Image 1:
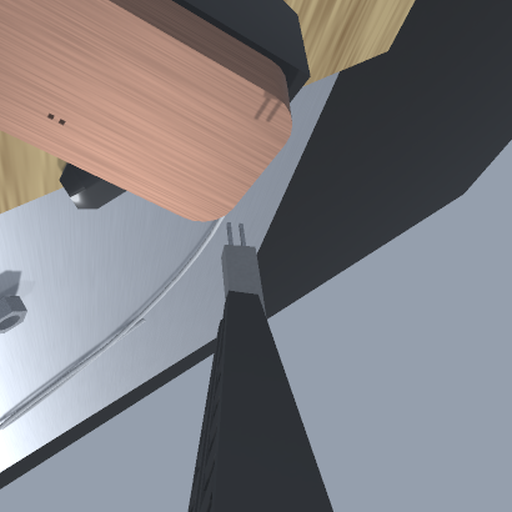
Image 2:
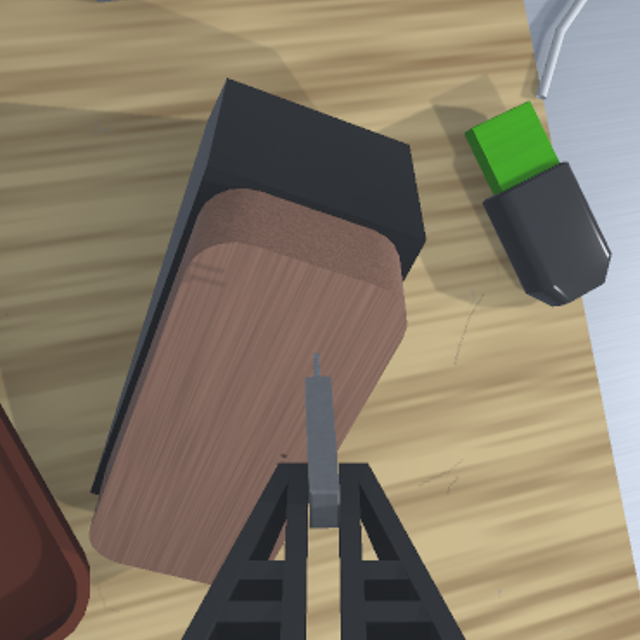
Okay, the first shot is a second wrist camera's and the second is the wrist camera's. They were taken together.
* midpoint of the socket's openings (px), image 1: (56, 119)
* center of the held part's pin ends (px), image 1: (234, 224)
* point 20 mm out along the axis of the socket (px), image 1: (31, 174)
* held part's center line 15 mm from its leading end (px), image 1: (241, 280)
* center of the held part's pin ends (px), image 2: (316, 361)
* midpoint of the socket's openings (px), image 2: (281, 460)
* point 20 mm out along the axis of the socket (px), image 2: (276, 547)
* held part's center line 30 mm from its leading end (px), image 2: (324, 509)
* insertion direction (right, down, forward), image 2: [0.00, -0.58, 0.81]
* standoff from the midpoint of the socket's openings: 17.2 mm
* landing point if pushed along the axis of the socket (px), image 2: (317, 292)
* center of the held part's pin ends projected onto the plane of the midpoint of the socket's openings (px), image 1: (235, 174)
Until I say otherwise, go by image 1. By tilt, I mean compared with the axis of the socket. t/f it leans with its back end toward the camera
false
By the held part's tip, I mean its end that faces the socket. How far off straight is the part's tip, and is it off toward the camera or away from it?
2°, toward the camera
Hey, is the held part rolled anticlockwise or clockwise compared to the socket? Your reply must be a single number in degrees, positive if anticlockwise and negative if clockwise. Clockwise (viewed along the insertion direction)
+22
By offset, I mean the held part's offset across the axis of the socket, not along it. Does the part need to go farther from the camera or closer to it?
Closer to the camera, by 4.5 mm.
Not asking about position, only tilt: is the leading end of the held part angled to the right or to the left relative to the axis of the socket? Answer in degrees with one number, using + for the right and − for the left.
-6
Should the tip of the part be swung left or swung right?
It should be swung right.
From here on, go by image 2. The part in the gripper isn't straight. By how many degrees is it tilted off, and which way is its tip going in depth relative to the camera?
6°, tip away from the camera
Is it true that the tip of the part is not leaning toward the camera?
Yes
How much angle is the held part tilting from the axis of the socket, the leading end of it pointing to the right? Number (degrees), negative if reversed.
-2
